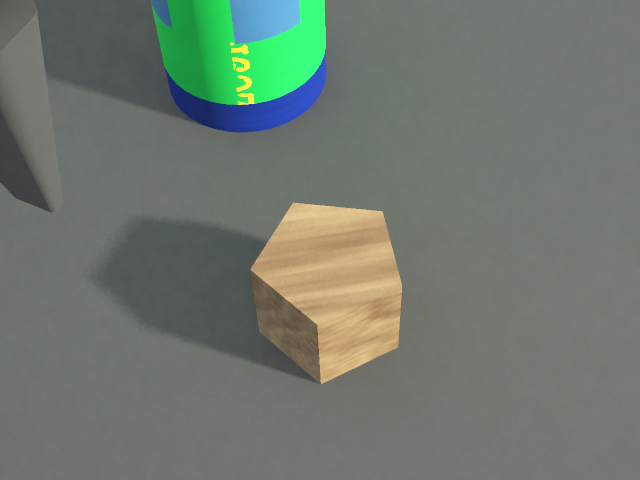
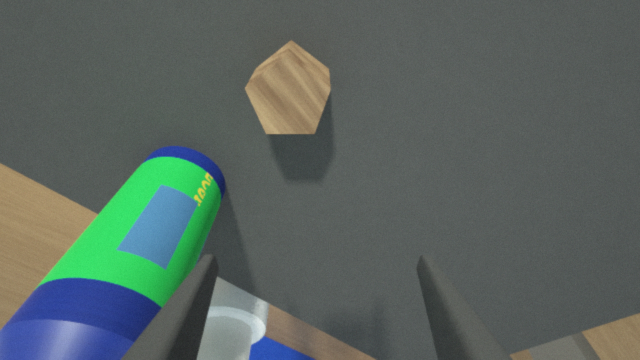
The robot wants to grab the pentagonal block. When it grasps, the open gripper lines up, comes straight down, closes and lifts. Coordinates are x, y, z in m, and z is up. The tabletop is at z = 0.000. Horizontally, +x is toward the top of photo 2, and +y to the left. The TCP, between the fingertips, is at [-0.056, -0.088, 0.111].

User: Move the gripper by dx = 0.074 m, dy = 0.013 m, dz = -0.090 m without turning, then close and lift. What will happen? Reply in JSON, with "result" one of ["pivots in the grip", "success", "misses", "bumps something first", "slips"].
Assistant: {"result": "misses"}

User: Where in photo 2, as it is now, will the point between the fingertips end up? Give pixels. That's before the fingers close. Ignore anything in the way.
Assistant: [291, 25]

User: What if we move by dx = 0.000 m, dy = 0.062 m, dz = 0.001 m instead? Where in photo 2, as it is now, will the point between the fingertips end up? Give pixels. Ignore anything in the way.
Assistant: [169, 264]
